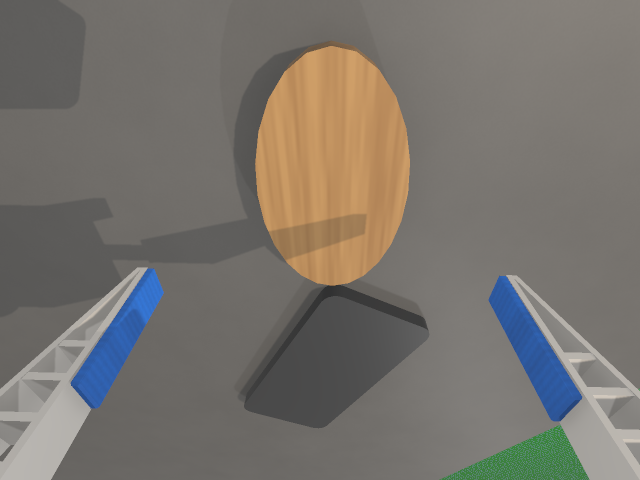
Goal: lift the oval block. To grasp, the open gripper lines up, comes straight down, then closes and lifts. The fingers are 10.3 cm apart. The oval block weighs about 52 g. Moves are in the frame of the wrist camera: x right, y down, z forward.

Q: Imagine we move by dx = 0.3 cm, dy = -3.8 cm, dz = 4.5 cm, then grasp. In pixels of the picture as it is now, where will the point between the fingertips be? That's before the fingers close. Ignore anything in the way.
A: [329, 186]

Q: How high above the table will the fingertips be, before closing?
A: 0.7 cm

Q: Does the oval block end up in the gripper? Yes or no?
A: Yes

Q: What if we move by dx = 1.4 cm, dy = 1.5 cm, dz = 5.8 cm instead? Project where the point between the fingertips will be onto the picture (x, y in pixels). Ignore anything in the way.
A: [352, 298]

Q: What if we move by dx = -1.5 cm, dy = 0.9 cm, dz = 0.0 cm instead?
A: [276, 311]

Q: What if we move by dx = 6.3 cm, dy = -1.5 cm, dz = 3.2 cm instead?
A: [477, 236]

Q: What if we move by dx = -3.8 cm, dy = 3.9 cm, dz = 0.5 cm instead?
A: [208, 402]

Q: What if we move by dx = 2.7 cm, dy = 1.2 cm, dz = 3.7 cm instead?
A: [388, 300]

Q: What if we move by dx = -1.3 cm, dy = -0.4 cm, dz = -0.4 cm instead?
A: [282, 273]
